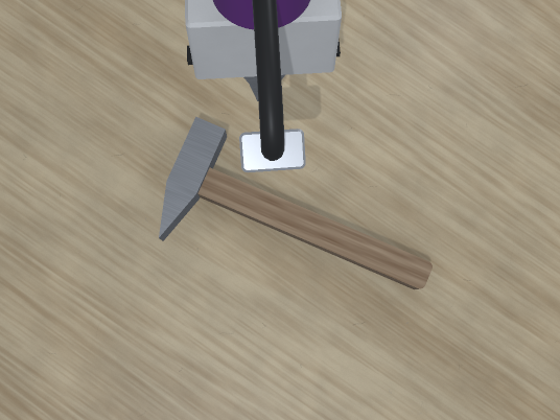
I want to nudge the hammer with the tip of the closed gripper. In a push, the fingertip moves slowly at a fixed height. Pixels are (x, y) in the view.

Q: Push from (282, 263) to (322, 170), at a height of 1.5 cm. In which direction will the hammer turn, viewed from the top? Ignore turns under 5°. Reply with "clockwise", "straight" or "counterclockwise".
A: counterclockwise

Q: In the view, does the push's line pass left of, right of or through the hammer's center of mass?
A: Right of it

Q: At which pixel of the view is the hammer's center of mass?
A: (205, 178)

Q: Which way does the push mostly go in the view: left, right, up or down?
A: up
